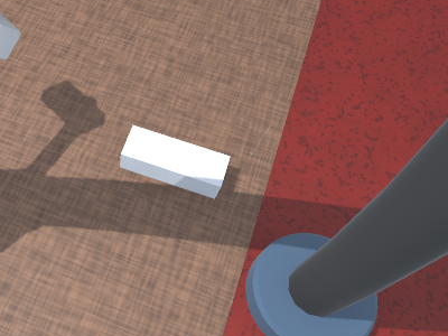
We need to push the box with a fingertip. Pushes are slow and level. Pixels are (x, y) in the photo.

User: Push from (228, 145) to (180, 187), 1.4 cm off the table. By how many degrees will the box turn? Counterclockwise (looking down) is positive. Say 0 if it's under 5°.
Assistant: -54
